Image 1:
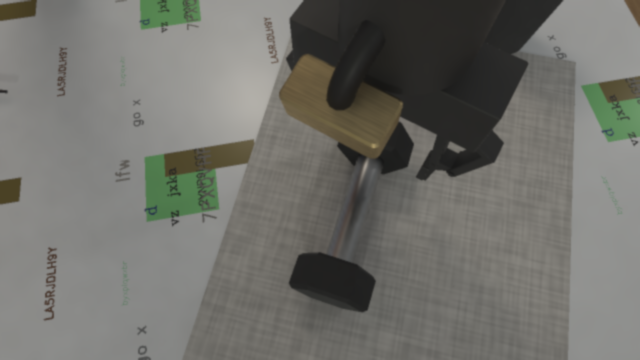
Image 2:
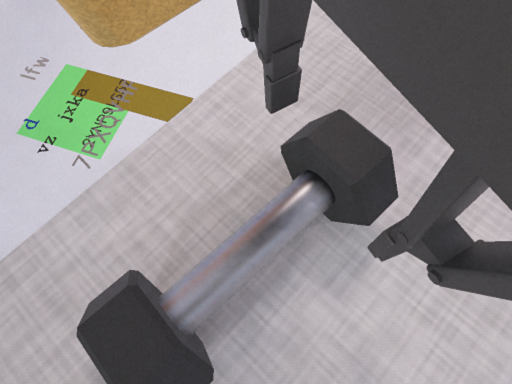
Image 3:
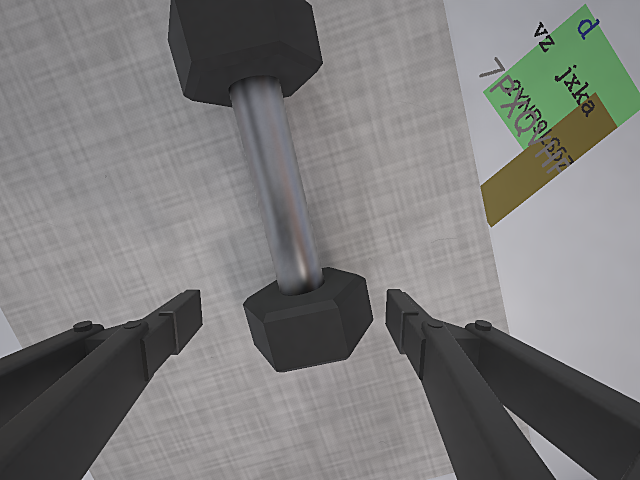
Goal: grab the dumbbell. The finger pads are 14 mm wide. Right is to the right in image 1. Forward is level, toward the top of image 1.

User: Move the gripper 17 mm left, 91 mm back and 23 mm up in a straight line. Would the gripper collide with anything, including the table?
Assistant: No.
